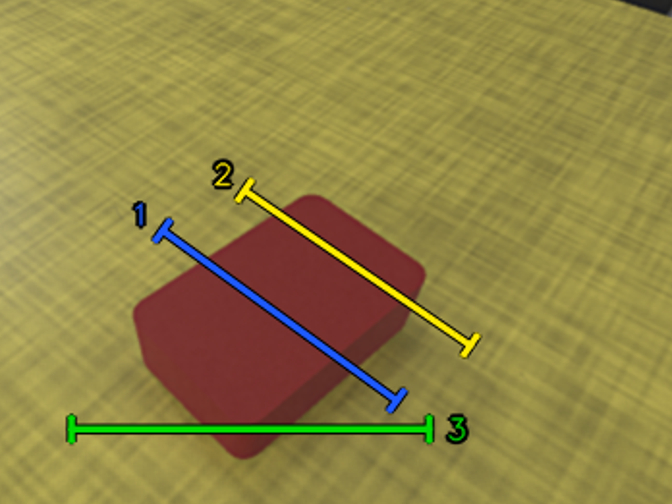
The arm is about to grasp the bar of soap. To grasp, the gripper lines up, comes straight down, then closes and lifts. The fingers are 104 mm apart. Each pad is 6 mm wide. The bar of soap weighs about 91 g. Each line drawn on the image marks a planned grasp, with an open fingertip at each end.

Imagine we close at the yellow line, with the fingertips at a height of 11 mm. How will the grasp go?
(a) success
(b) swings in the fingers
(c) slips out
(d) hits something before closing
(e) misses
a
